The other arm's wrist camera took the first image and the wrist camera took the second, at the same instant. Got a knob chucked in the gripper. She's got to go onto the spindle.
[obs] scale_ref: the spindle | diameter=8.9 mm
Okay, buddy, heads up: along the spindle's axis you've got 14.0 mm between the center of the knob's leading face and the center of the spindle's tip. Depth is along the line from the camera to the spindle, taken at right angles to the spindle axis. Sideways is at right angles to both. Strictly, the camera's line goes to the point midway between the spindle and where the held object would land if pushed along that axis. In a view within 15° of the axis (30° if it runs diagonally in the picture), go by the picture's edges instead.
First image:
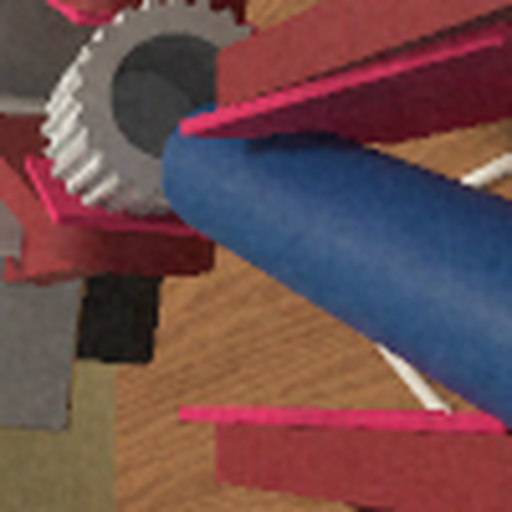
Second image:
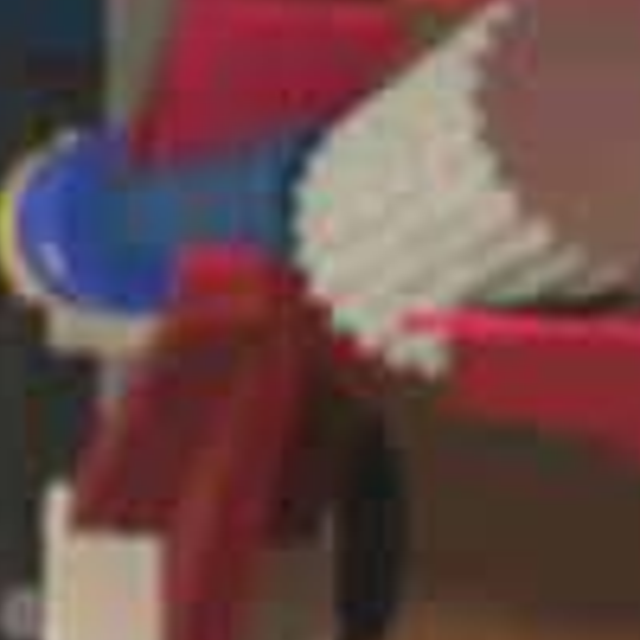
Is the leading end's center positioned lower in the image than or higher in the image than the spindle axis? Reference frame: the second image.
lower

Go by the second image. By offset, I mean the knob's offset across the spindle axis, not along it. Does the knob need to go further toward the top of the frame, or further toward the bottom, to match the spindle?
Further toward the top

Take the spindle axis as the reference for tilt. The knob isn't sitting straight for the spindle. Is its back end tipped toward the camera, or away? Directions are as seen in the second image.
Away

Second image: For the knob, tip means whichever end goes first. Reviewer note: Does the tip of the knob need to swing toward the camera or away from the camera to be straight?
The tip needs to swing 10° away from the camera.

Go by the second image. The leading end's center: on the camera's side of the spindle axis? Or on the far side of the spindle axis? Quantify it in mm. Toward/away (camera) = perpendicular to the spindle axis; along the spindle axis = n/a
0 mm

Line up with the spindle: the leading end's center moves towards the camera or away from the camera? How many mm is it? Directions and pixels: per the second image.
0 mm

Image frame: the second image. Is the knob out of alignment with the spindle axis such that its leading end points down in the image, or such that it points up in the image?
down

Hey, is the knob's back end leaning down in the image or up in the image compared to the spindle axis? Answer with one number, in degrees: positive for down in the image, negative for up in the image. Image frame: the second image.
-14
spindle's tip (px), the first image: (228, 167)
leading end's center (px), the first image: (175, 96)
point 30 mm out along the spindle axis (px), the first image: (112, 109)
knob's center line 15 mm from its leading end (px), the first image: (142, 124)
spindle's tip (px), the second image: (351, 190)
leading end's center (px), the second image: (426, 238)
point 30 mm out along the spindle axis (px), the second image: (535, 165)
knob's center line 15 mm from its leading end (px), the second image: (567, 149)
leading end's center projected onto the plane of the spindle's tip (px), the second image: (351, 242)
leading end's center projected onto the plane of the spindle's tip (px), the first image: (236, 122)
